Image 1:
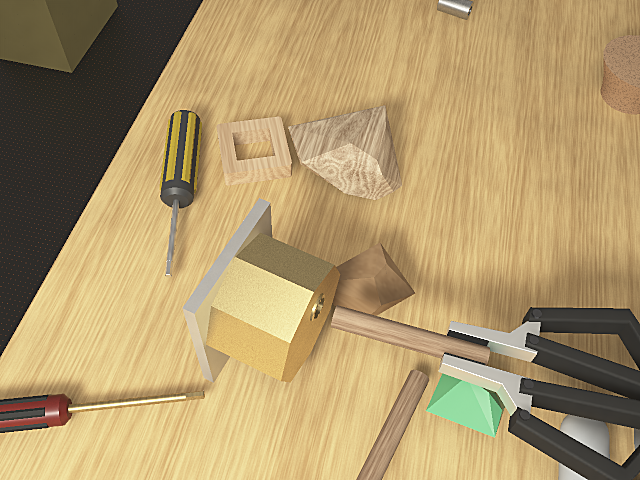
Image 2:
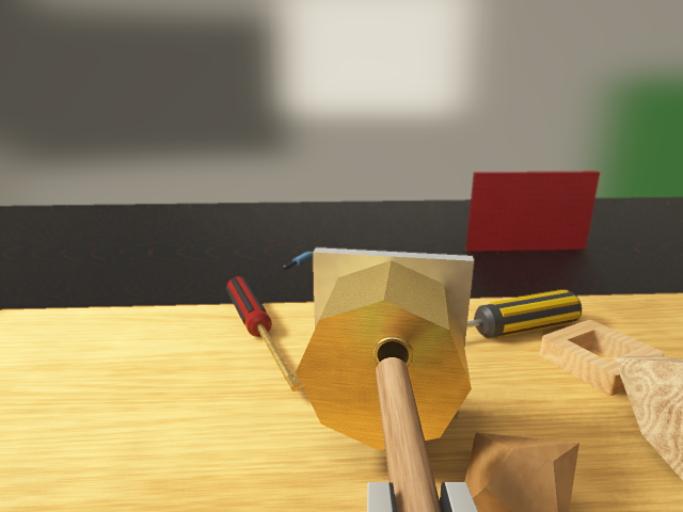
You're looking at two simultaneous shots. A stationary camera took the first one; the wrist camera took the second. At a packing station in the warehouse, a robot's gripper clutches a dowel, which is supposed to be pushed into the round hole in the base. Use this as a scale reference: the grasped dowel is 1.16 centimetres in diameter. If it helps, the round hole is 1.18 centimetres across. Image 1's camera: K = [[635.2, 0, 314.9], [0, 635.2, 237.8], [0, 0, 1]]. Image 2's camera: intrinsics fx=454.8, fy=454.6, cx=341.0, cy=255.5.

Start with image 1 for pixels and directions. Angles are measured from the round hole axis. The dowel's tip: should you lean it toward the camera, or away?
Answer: away
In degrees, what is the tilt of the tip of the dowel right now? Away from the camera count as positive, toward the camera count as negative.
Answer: -4°
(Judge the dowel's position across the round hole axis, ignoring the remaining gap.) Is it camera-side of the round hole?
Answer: No.
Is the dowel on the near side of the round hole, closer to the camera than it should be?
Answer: No
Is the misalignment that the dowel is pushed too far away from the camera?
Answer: Yes
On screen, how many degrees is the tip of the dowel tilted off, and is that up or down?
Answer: 9°, down
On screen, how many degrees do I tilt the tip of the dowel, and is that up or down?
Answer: 9°, up
